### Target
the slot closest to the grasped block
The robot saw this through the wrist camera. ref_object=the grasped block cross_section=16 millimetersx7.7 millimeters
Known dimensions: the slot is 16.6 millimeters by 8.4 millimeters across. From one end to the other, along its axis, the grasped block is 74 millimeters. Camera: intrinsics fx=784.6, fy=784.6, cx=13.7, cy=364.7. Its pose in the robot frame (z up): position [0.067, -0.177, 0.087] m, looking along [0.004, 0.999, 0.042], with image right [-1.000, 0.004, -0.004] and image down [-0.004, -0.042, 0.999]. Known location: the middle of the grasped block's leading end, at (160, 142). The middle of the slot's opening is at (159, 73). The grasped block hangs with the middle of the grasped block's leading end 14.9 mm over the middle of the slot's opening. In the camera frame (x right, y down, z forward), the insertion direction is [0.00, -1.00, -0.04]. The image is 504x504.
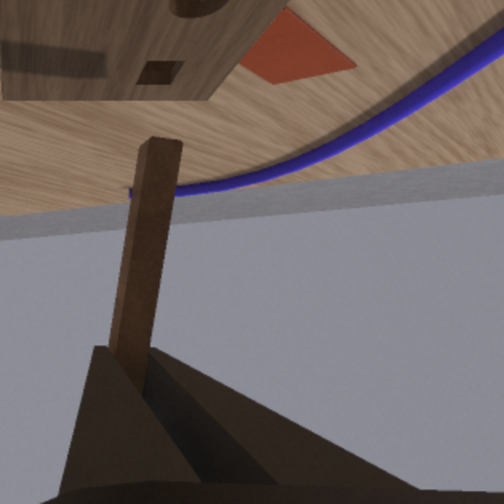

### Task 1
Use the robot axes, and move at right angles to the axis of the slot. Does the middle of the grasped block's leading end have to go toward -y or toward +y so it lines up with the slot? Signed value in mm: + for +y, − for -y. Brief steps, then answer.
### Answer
Move to the right ≈ -0.5 mm, along [-0.98, -0.18, 0.00]
Move away from the viewer ≈ -3.4 mm, along [-0.18, 0.98, 0.00]
y: -0.5 × -0.18 + -3.4 × 0.98 = -3.2 mm
Answer: -3.2
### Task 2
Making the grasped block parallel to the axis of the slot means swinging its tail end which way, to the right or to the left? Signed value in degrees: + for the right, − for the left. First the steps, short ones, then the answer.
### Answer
Tip at (160, 142)
50 mm back along its center line: (127, 351)
If it were straight, that would be at (158, 355)
The difference has a component of 31.3 px to the left
At about 4.21 px/mm, that's 31.3 / 4.21 = 7.4 mm
Its tail end leans asin(7.4 / 50) = 9° that way, so its tip points to the right
Answer: 9
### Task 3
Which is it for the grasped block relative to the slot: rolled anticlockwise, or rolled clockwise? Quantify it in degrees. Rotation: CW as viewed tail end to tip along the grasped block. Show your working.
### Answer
Across its tip, its midline runs from (147, 140) to (174, 144)
Matched to the slot, that would run from (147, 140) to (174, 144)
So it's rolled about 0°
Answer: 0°
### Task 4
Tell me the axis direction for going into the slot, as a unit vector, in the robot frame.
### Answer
[0.00, 0.00, -1.00]
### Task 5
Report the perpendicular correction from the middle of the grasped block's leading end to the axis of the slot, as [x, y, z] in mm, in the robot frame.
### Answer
[1.1, -3.3, 0.0]
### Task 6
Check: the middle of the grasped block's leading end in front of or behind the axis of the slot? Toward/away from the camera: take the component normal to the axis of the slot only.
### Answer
behind
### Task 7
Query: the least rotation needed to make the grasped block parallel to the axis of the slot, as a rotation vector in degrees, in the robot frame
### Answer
[7, -8, 0]
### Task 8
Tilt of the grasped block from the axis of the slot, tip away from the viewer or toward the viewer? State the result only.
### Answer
toward
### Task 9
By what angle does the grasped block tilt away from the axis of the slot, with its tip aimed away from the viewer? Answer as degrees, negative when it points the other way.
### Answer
-5
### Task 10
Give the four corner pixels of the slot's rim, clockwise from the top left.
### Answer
(147, 60), (185, 60), (170, 84), (135, 84)
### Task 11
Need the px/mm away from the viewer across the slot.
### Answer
1.4
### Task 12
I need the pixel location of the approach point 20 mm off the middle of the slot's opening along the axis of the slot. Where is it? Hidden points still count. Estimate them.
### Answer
(158, 161)
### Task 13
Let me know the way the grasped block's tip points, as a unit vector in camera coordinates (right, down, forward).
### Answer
[0.13, -0.98, -0.16]
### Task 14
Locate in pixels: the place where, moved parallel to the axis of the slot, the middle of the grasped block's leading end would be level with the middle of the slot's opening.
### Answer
(161, 77)
